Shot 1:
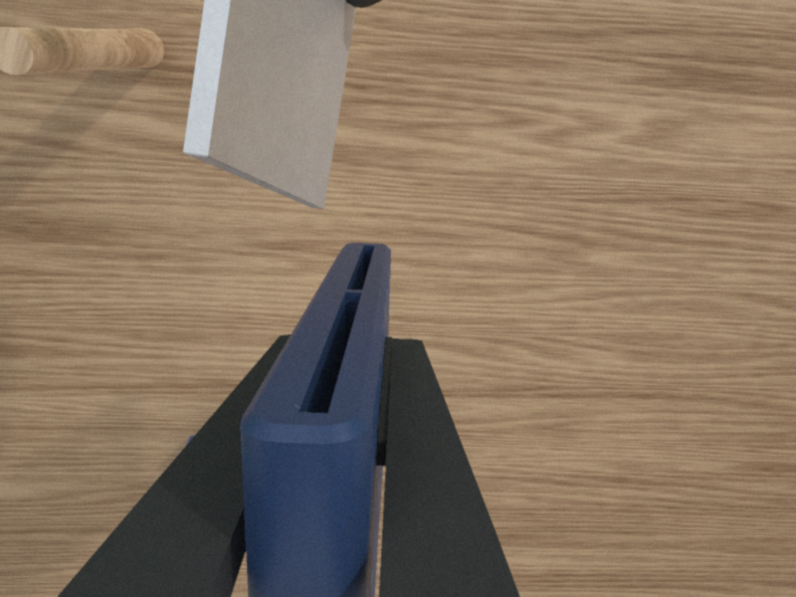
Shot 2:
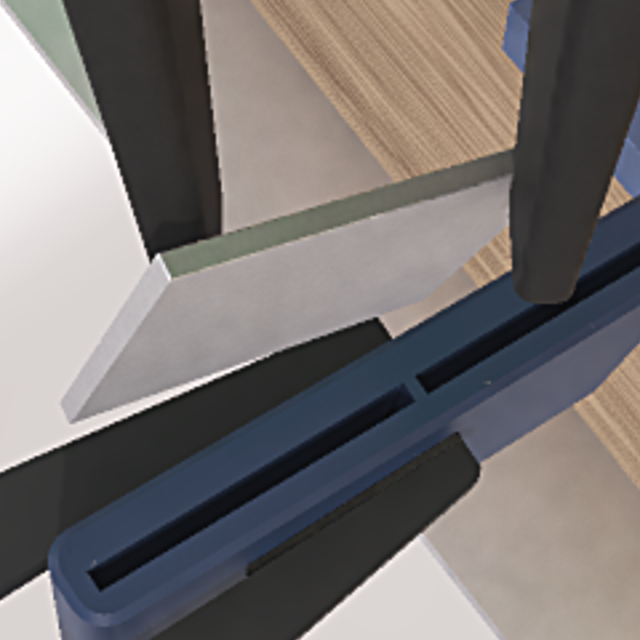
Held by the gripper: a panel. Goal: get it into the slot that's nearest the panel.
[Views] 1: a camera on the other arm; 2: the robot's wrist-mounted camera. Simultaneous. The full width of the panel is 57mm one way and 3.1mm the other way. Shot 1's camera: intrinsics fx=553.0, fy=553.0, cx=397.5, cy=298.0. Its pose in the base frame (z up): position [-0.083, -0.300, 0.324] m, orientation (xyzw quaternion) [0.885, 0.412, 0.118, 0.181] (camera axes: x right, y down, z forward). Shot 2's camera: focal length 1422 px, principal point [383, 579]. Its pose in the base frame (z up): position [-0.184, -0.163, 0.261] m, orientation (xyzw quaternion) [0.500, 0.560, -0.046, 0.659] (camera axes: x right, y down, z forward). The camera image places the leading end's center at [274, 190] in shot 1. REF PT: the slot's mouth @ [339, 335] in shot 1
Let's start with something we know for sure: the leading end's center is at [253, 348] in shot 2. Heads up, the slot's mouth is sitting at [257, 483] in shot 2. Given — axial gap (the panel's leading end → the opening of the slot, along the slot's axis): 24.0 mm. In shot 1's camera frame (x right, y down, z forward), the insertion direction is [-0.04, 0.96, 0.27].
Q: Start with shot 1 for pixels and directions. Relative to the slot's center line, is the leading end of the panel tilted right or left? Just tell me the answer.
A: Left

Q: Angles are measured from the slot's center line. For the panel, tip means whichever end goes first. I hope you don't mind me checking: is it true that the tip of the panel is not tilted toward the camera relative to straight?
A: No

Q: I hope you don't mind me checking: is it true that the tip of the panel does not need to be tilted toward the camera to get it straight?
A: Yes

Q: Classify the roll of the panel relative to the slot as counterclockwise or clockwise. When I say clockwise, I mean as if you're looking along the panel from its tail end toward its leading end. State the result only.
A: Clockwise

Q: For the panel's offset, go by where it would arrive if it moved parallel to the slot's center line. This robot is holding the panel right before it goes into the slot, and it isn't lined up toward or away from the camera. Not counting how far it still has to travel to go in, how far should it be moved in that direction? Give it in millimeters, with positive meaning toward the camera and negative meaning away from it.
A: +6.0 mm

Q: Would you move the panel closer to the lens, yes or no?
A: Yes

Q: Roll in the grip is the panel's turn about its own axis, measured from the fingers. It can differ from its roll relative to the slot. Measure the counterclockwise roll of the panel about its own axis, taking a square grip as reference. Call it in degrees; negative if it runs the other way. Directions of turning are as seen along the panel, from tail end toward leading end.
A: +27.3
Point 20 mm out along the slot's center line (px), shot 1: [340, 219]
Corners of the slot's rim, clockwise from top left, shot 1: [345, 292], [361, 292], [328, 413], [298, 412]
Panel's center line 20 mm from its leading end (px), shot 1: [293, 70]
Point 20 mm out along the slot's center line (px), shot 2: [271, 441]
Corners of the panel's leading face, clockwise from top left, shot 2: [59, 403], [413, 281], [422, 300], [69, 425]
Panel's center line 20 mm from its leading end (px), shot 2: [306, 291]
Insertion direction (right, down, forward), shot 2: [-0.18, 0.23, 0.96]
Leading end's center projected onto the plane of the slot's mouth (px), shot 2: [238, 408]
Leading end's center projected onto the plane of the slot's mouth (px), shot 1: [277, 325]

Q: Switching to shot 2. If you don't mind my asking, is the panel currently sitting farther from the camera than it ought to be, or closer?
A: farther

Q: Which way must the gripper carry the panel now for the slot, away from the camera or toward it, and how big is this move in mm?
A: Toward the camera, 10.7 mm.
